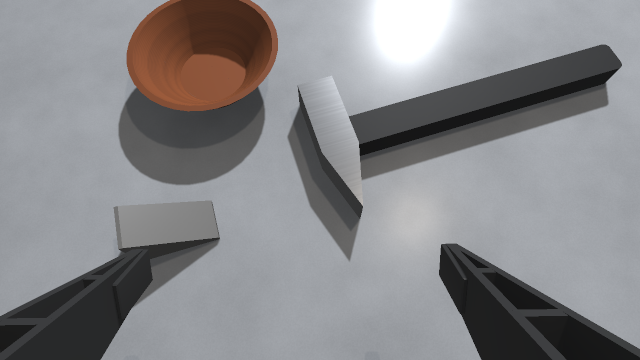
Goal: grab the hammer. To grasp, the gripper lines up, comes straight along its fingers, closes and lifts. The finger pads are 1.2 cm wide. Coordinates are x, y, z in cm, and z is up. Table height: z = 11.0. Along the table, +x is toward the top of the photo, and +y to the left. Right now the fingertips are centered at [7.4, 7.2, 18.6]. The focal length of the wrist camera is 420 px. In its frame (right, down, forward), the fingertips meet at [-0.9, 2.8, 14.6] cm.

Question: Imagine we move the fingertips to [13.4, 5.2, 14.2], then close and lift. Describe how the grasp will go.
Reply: The fingers miss it, and close on air.

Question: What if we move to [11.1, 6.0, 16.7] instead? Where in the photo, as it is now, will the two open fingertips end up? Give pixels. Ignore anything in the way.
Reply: [208, 186] and [444, 182]

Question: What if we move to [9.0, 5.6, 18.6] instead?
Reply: [201, 219] and [478, 214]

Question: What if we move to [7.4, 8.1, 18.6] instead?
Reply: [123, 264] and [412, 259]

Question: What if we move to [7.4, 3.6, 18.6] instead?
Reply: [252, 264] and [542, 259]

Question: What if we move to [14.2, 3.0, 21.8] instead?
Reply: [269, 44] and [562, 38]
